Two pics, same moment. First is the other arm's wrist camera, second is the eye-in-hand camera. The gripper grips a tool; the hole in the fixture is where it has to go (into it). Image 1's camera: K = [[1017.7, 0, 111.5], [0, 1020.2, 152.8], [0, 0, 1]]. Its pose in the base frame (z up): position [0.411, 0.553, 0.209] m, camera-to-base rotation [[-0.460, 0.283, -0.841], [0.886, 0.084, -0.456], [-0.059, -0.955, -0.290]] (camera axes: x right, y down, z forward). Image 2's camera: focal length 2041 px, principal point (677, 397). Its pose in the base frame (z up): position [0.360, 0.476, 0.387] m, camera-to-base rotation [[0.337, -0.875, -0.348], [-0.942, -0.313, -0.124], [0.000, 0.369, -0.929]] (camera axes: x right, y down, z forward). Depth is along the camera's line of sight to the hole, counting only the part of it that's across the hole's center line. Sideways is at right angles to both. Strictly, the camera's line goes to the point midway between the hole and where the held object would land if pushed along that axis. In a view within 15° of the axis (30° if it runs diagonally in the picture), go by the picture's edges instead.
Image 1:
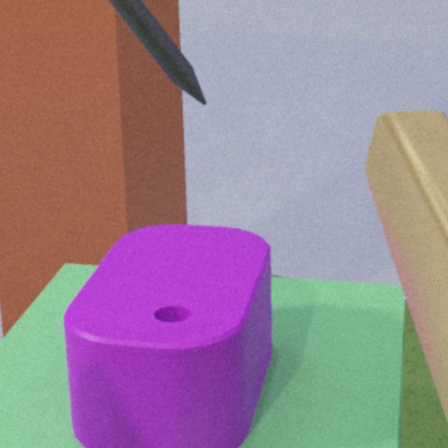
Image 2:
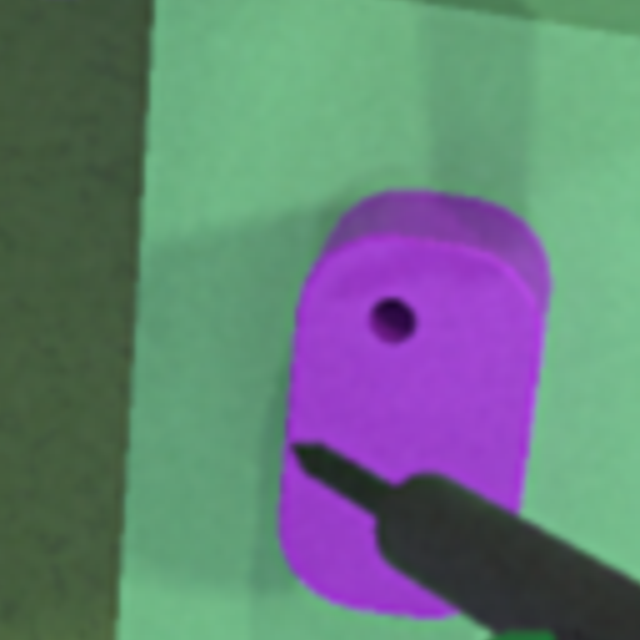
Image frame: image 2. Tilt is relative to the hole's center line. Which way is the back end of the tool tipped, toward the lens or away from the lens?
Toward the lens

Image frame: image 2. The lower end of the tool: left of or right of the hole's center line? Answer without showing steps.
left

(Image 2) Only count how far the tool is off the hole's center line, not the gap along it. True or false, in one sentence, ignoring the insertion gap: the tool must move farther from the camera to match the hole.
False, it must not move farther from the camera.

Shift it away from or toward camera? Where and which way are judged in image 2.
Toward

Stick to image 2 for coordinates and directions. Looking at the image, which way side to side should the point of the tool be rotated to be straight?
Right
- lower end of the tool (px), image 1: (205, 104)
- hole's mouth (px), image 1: (172, 314)
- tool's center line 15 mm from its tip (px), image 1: (151, 35)
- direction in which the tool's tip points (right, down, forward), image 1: [0.61, 0.75, 0.24]
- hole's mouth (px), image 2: (392, 321)
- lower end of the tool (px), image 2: (291, 445)
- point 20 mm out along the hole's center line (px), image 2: (371, 374)
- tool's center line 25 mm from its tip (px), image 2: (386, 502)
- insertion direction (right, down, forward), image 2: [0.00, -0.37, 0.93]
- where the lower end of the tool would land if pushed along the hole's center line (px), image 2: (341, 333)
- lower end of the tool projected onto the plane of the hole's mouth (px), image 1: (212, 309)

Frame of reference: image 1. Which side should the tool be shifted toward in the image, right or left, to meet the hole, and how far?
Left, 7.1 mm

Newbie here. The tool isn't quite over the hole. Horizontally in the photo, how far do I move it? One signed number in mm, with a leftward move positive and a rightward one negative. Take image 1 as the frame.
+7.1 mm
